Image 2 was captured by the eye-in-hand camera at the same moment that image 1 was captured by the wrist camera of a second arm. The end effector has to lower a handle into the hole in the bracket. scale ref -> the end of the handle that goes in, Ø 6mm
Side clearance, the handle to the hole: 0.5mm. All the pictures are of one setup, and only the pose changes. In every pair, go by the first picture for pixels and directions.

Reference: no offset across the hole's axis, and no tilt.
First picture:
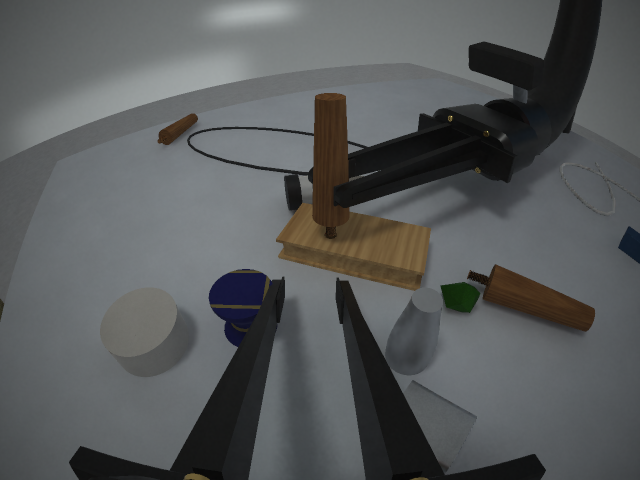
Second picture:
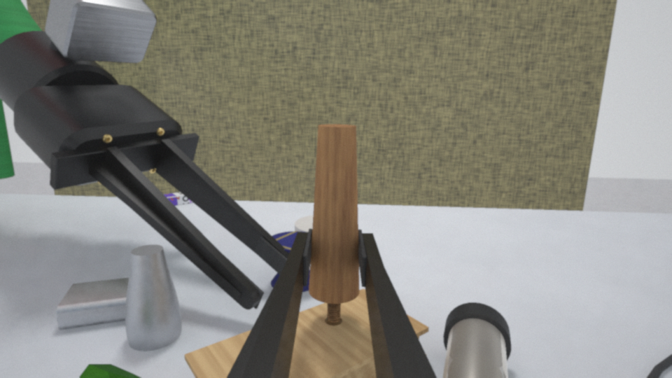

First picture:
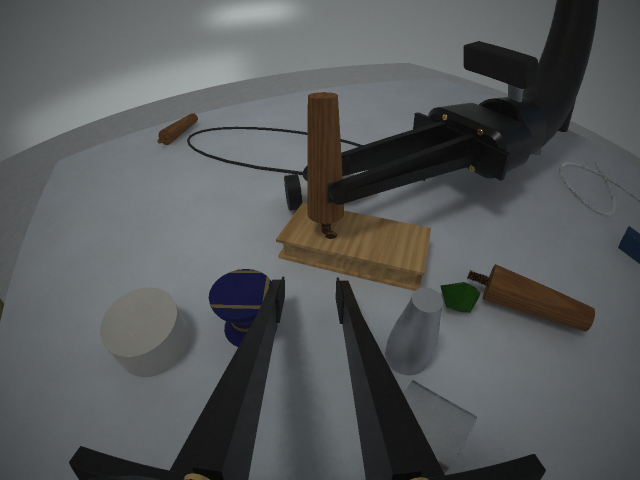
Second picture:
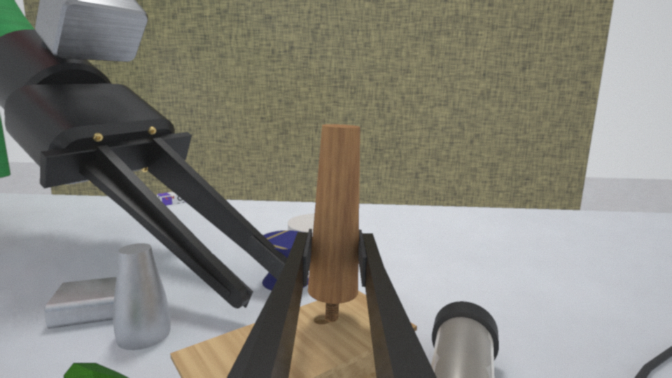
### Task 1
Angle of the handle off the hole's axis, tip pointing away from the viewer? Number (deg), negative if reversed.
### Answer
-2
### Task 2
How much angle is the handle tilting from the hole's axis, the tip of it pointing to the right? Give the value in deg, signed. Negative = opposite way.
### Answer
1
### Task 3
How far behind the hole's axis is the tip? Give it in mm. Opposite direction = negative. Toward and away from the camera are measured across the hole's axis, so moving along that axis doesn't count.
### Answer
3.2

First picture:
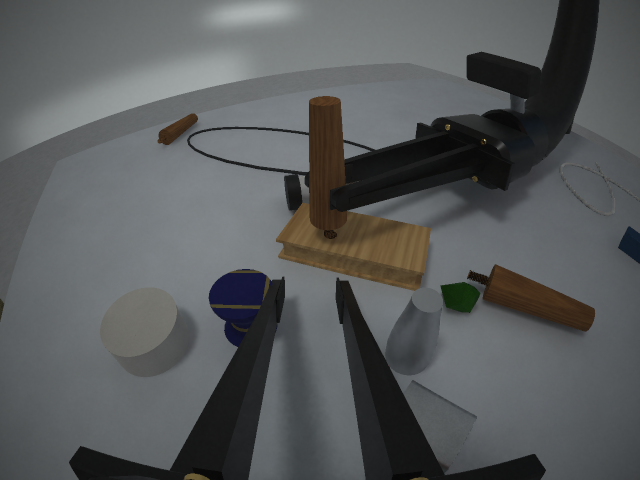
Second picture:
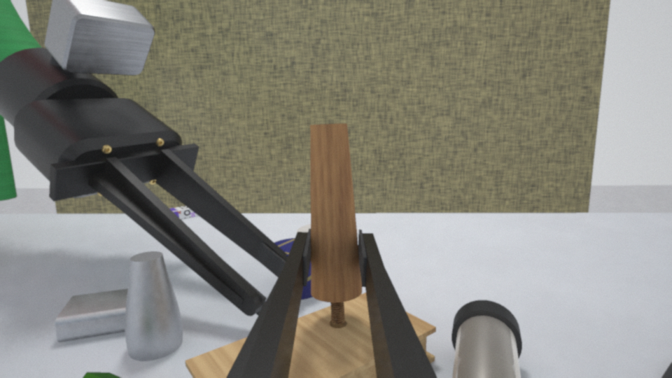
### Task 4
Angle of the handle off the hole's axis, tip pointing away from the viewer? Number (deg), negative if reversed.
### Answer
3
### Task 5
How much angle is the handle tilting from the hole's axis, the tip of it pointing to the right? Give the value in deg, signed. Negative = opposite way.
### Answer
1
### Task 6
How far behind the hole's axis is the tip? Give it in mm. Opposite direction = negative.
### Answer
-0.7

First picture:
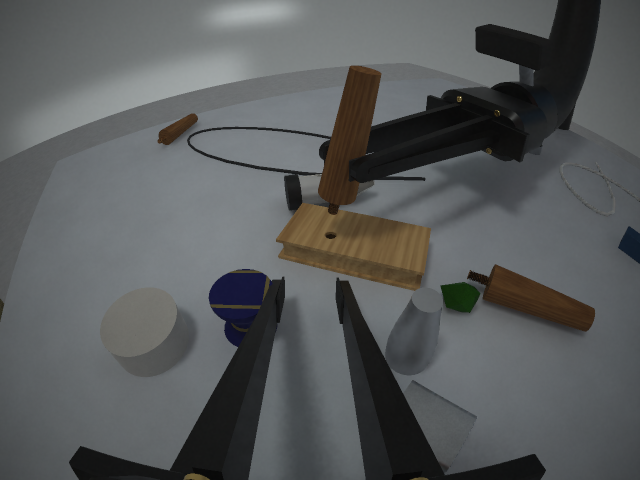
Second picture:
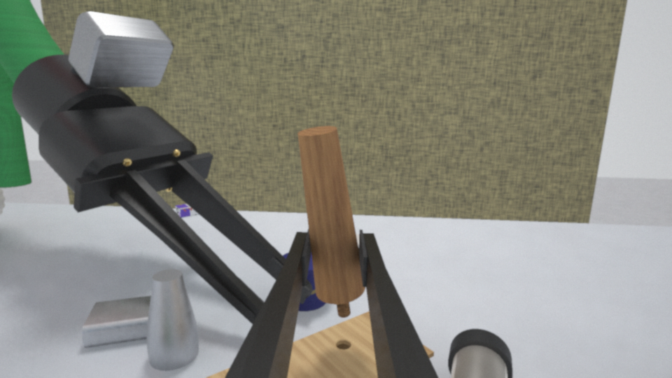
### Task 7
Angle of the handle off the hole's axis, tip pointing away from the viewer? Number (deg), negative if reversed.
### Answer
3
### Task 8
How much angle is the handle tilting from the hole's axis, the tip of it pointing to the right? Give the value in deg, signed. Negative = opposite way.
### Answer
-10
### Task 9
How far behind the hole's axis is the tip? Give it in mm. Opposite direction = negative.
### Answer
0.8
